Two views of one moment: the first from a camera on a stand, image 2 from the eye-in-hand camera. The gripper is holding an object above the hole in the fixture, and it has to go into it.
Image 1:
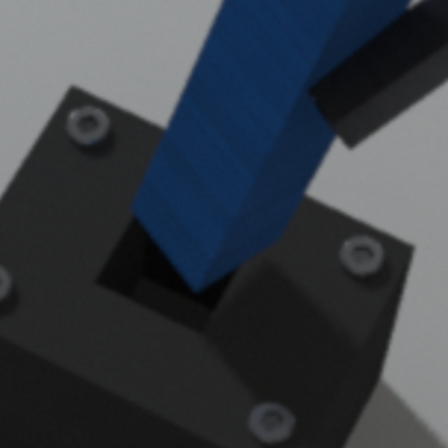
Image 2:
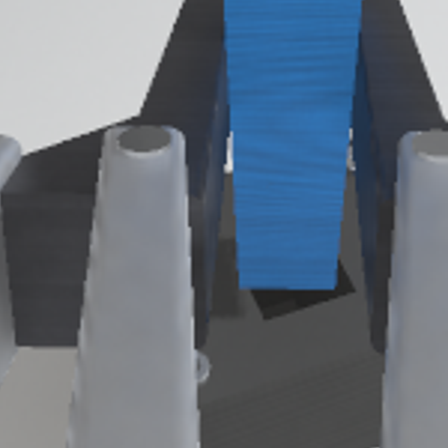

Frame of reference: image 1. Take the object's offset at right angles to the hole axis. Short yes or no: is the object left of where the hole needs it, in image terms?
No

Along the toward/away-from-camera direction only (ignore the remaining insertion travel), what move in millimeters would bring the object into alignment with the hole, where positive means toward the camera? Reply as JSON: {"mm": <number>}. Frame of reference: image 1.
{"mm": 1.0}

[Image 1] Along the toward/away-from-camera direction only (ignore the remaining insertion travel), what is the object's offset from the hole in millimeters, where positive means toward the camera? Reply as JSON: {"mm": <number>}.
{"mm": -1.0}

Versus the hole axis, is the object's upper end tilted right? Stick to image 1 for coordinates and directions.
yes

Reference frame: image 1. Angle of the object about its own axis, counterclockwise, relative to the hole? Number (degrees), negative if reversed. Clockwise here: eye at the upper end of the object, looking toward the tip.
-24

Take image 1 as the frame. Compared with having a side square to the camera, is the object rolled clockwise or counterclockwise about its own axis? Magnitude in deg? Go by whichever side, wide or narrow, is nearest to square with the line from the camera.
clockwise, 28 degrees
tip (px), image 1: x=204, y=224
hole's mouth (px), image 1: x=174, y=261
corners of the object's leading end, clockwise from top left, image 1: x=130, y=208, x=213, y=157, x=279, y=240, x=196, y=292
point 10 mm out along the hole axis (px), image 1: x=178, y=226
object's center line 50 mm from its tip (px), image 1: x=300, y=33
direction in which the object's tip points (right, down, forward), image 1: [-0.18, 0.50, 0.85]
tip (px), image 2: x=287, y=246
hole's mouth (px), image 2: x=290, y=265
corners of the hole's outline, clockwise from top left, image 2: x=225, y=239, x=314, y=213, x=356, y=291, x=264, y=321
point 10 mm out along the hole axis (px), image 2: x=298, y=228
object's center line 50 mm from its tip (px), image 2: x=291, y=42
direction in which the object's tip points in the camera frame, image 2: [0.00, 0.61, 0.79]
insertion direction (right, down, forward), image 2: [-0.12, 0.69, 0.71]
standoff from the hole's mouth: 9.5 mm
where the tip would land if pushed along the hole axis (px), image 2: x=279, y=280
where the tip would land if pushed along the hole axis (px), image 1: x=200, y=257
